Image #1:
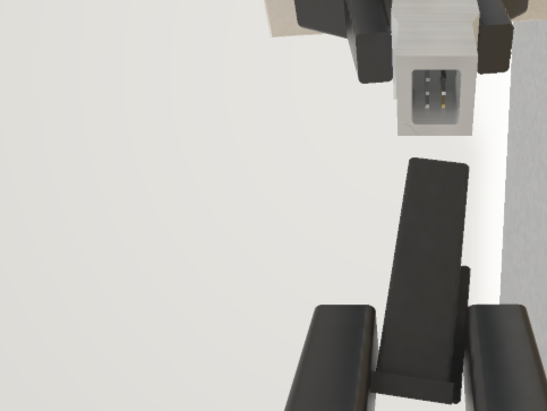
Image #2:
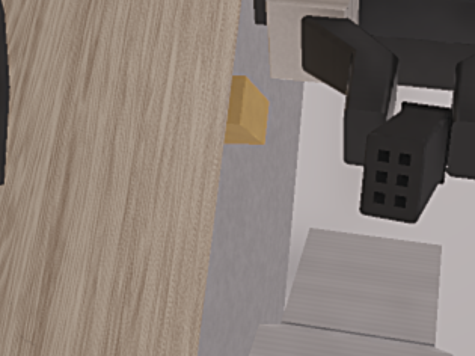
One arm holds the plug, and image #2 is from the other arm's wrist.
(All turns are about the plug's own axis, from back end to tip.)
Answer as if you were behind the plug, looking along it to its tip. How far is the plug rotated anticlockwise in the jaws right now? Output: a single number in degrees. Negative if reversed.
0.7
